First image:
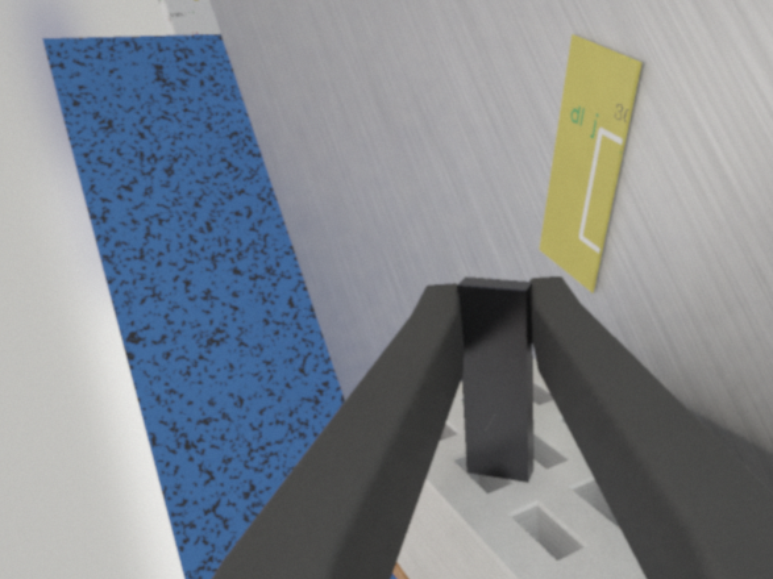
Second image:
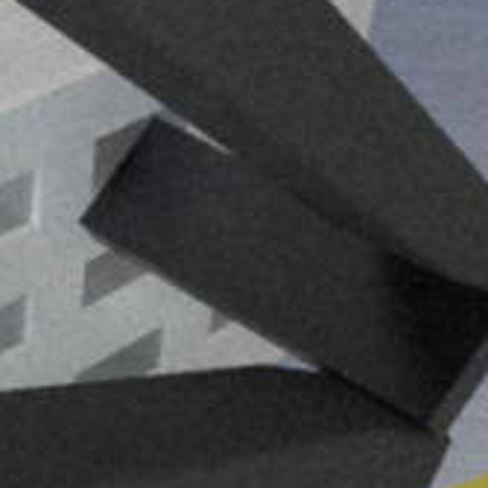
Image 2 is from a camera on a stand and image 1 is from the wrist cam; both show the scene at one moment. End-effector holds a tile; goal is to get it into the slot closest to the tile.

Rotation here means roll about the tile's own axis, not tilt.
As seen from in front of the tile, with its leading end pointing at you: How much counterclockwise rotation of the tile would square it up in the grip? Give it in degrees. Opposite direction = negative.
-18.8
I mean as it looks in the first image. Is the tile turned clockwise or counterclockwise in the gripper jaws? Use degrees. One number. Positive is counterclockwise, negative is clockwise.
-18.8
